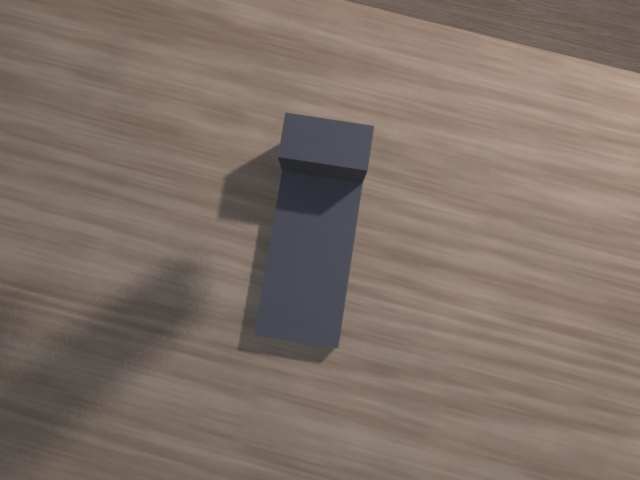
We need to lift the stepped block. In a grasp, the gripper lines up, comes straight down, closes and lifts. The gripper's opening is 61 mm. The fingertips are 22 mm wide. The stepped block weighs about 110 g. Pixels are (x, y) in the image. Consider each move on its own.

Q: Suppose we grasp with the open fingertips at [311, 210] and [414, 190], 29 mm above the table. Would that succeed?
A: No

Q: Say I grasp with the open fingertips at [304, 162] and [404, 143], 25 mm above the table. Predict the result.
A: A finger hits the stepped block on the way in.

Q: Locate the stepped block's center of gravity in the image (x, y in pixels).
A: [317, 209]
